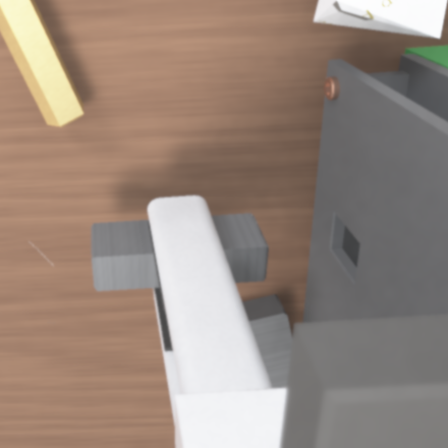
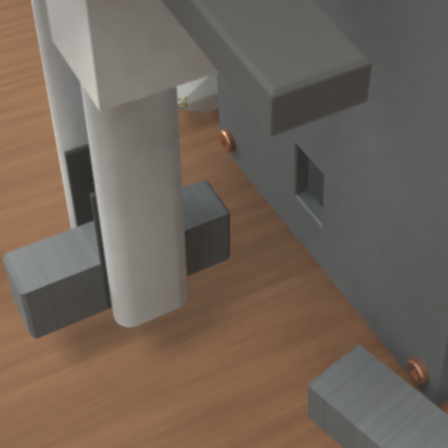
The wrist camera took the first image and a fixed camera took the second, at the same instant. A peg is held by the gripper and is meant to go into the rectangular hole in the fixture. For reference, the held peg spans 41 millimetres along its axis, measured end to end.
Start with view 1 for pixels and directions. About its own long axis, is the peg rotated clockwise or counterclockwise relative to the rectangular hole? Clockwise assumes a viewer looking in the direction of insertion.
clockwise
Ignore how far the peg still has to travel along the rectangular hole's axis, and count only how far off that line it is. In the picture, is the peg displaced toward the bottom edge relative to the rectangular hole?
No
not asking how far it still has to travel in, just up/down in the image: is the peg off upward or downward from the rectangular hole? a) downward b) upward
b
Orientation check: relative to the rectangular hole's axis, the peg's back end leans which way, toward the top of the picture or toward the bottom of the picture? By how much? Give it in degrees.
0°
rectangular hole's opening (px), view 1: [343, 246]
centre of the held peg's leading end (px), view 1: [260, 246]
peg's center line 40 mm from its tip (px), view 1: [96, 256]
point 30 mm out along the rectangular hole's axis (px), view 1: [218, 254]
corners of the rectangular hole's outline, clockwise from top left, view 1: [334, 213], [359, 244], [353, 282], [329, 249]
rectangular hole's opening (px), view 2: [308, 185]
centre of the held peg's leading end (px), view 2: [219, 218]
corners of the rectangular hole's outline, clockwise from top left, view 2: [296, 144], [323, 175], [321, 225], [295, 195]
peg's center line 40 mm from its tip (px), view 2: [22, 296]
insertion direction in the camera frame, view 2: [0.83, -0.34, 0.44]
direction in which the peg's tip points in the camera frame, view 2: [0.83, -0.34, 0.44]
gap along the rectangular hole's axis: 19.9 mm
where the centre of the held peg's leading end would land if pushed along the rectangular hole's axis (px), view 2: [305, 184]
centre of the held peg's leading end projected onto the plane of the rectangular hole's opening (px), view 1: [343, 241]
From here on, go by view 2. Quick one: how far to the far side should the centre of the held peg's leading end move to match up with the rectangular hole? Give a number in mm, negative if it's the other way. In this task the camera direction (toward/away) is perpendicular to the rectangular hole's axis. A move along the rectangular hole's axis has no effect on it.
-1.3
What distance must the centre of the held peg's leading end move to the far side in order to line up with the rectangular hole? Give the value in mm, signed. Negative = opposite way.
-1.3
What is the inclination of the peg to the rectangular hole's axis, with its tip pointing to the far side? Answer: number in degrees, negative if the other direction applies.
0
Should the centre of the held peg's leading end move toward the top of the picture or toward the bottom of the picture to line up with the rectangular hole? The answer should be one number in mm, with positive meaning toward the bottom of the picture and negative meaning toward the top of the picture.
0.4
